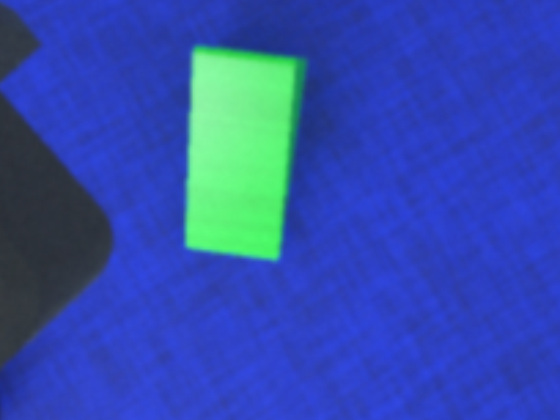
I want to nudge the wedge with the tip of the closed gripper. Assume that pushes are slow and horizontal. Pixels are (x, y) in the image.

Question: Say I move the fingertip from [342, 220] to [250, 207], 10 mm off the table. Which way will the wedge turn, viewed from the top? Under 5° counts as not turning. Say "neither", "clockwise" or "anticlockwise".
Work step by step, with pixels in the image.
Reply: In the image, it goes mostly left.
The center of mass is at [246, 125].
The push's line passes below the center of mass.
Pushing left, below the center of mass, turns it clockwise.
Answer: clockwise
